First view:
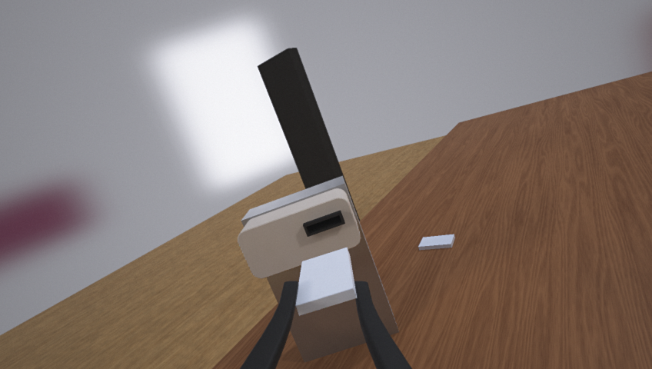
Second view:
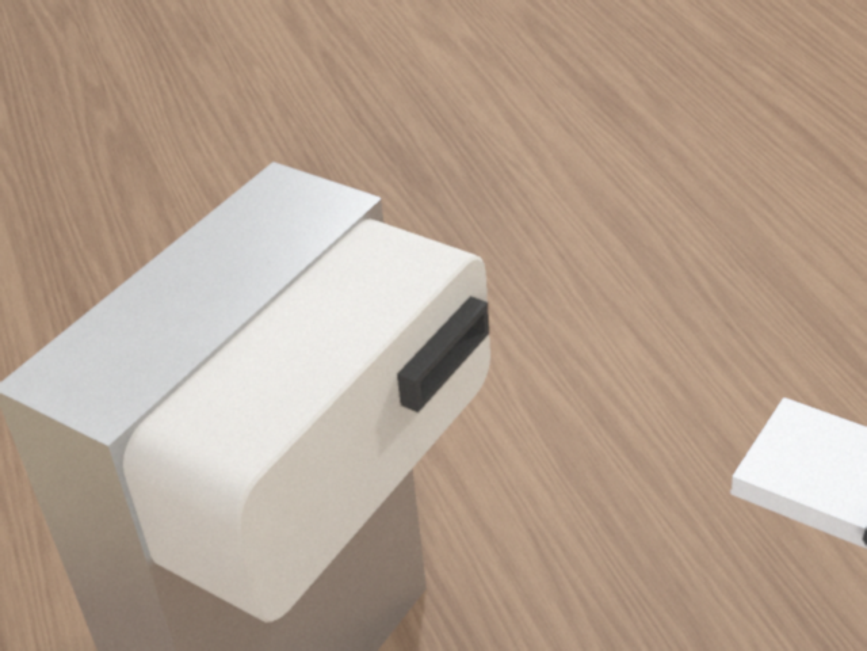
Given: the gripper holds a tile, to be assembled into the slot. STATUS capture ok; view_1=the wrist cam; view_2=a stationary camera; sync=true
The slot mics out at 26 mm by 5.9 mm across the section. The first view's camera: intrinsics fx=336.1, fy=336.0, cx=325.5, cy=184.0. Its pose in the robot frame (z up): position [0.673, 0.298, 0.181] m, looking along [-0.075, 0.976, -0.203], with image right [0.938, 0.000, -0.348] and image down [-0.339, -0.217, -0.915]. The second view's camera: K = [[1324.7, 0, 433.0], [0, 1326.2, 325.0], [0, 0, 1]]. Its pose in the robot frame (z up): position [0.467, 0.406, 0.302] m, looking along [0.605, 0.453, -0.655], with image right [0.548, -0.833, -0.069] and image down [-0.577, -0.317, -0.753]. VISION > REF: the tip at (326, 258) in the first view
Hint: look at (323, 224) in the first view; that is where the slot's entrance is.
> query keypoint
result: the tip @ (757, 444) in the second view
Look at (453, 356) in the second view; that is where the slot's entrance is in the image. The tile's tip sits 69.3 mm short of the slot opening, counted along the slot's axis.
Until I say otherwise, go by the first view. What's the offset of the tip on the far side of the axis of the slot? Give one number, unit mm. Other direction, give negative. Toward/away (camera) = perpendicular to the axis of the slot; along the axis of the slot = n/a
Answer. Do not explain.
-6

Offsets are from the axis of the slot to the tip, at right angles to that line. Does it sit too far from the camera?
No.

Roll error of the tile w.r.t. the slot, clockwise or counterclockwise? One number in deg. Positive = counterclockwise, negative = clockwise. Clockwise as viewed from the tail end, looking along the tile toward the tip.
-1

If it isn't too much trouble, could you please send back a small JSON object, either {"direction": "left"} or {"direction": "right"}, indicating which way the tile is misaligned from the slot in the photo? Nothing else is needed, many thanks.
{"direction": "right"}

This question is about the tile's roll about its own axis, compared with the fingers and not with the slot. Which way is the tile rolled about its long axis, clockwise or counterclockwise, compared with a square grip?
counterclockwise

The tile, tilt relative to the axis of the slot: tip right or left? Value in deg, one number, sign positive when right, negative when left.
0

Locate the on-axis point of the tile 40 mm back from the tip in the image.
(326, 300)

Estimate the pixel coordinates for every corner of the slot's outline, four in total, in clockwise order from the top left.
(306, 226), (339, 215), (341, 222), (308, 233)

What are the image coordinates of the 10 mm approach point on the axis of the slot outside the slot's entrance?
(323, 229)

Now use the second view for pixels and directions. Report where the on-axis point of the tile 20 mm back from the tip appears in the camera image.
(856, 482)

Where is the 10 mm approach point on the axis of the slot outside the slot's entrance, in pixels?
(492, 371)

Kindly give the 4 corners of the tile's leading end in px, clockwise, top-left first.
(783, 397), (780, 415), (730, 493), (732, 475)

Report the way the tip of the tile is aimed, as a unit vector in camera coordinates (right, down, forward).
[-0.83, -0.32, 0.45]

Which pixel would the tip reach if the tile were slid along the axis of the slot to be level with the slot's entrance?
(460, 332)

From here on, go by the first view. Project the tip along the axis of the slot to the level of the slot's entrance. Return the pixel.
(326, 217)

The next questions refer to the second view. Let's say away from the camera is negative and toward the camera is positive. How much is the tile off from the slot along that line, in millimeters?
+1 mm

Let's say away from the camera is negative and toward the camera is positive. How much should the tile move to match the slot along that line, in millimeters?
-1 mm
